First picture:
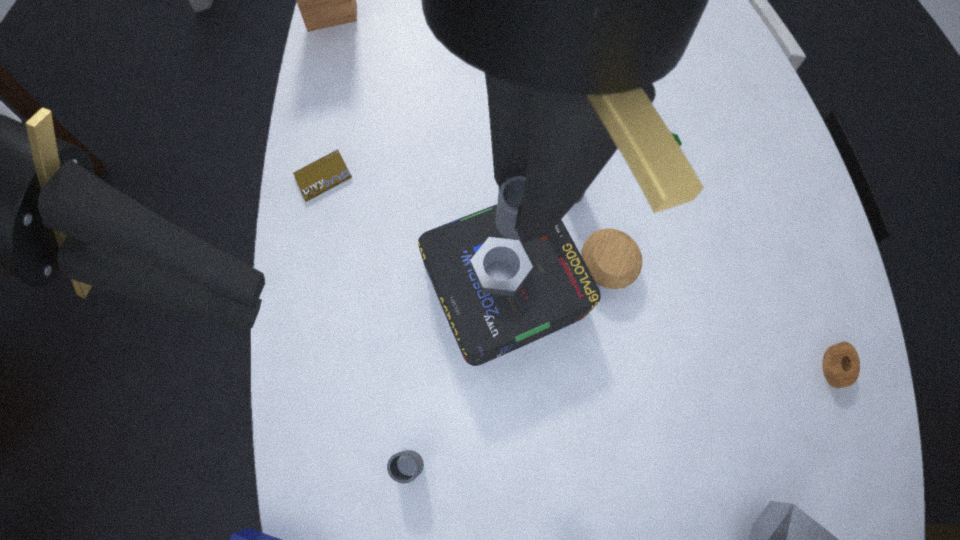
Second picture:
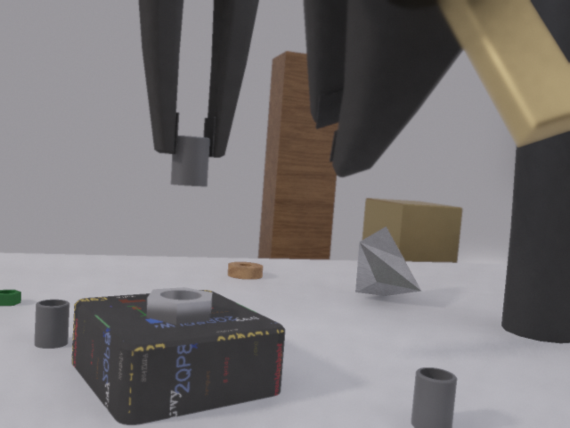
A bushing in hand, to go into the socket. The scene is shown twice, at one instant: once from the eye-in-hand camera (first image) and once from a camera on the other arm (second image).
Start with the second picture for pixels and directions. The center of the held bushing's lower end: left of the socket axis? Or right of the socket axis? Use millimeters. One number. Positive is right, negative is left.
0.6

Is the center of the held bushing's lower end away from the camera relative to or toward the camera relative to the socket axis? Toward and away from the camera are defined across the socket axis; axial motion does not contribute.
away

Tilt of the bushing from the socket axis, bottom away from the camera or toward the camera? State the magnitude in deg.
toward, 1 deg

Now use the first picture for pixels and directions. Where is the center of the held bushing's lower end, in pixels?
(515, 221)

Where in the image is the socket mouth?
(501, 263)

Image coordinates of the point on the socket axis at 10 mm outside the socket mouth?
(502, 257)

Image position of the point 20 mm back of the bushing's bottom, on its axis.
(520, 199)

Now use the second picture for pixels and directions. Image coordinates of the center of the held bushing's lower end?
(189, 185)

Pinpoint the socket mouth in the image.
(181, 294)

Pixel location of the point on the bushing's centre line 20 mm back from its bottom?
(191, 145)

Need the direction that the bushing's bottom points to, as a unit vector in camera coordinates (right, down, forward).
[-0.07, 1.00, 0.07]

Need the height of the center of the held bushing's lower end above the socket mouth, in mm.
55.7 mm

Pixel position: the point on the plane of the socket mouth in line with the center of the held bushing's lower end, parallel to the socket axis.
(182, 293)

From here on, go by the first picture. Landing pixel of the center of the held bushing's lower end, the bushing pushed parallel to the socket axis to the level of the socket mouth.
(507, 264)

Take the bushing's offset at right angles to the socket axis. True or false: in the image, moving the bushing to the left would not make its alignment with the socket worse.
True
